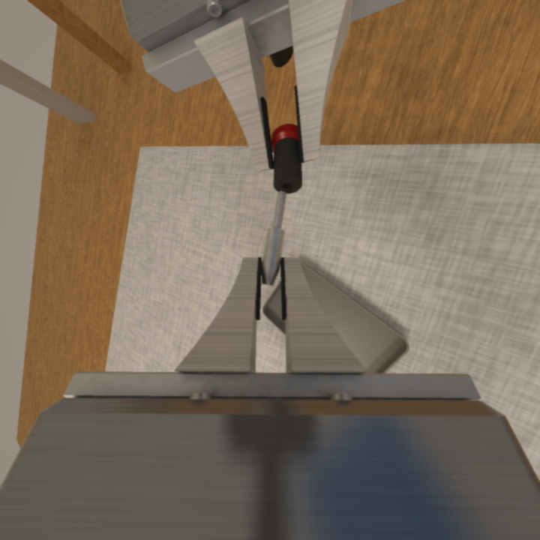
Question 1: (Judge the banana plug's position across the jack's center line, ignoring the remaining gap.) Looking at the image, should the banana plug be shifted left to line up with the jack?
No
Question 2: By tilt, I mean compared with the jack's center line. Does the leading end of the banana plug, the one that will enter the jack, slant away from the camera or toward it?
toward
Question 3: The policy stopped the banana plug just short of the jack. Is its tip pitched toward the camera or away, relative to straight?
Its tip is pitched toward the camera.
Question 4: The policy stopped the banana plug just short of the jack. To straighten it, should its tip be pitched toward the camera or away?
Its tip should be pitched away from the camera.
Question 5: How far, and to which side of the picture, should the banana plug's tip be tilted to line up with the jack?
8° to the left
